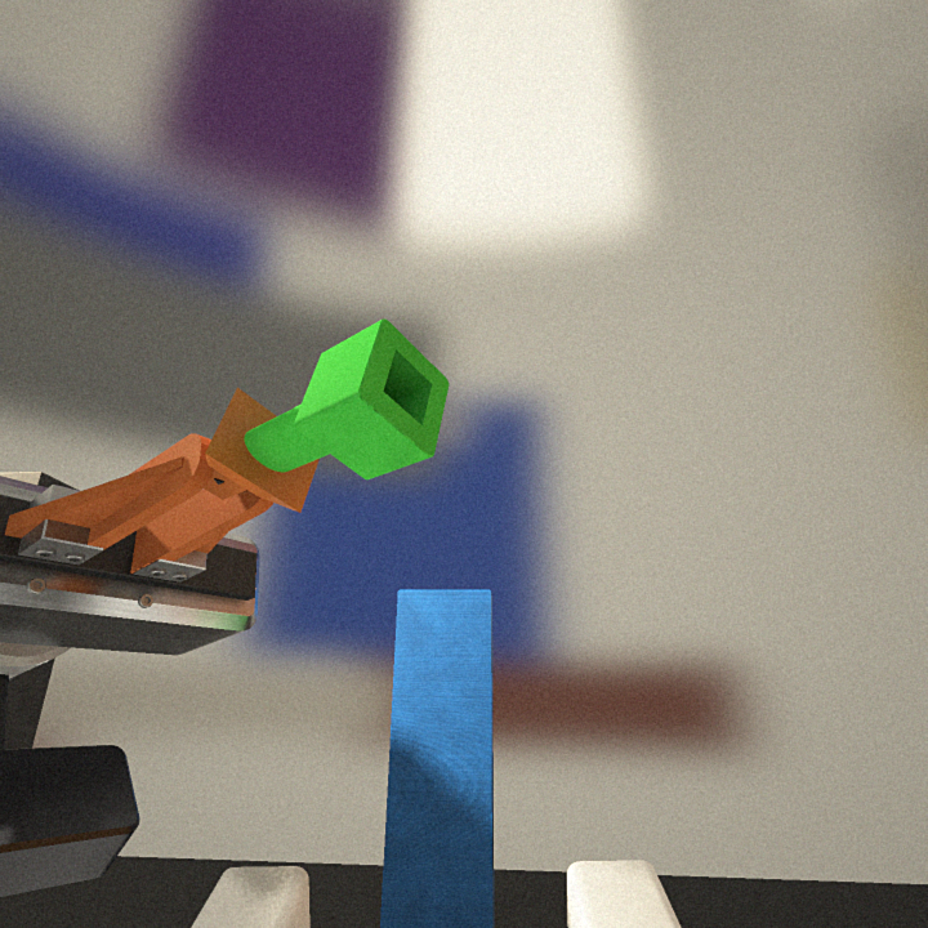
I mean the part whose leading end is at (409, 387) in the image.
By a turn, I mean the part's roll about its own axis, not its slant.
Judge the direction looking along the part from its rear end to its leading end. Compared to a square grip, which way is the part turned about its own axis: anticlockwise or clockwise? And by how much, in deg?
anticlockwise, 15.1°
